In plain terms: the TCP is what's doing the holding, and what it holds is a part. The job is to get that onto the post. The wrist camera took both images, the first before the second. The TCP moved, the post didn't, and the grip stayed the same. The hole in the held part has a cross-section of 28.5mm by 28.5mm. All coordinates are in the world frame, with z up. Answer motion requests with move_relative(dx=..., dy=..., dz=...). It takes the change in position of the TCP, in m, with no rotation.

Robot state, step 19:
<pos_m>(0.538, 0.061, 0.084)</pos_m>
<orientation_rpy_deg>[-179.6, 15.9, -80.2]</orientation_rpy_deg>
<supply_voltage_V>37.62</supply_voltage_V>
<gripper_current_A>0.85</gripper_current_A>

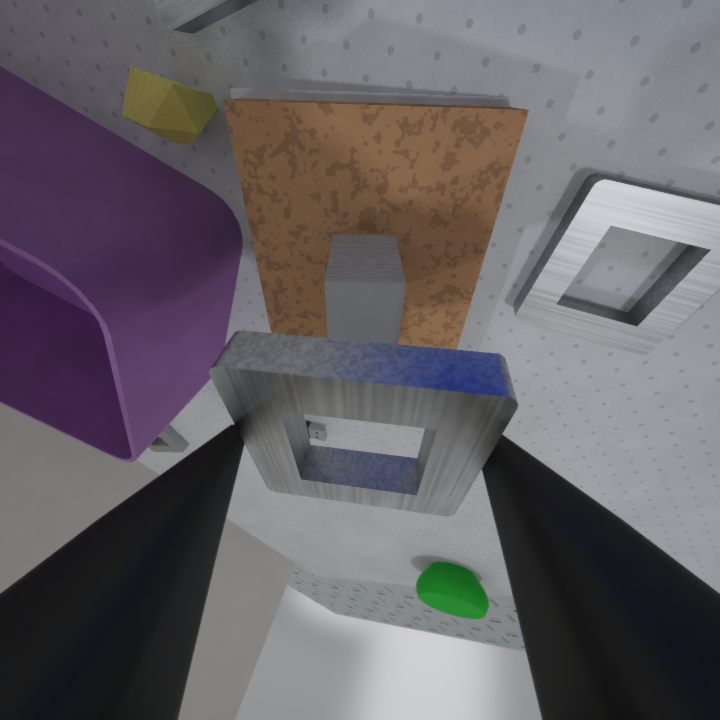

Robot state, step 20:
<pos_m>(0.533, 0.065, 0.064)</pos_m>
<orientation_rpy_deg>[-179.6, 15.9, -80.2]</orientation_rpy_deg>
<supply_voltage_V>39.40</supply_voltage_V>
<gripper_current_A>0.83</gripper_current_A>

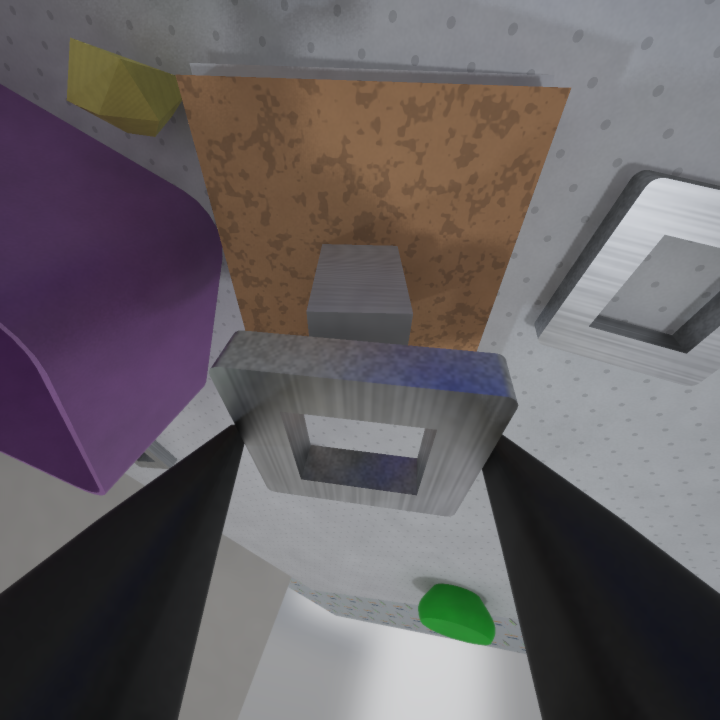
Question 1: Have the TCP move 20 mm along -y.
move_relative(dx=0.000, dy=-0.020, dz=0.000)

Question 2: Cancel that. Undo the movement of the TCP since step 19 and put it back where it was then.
move_relative(dx=0.005, dy=-0.004, dz=0.020)
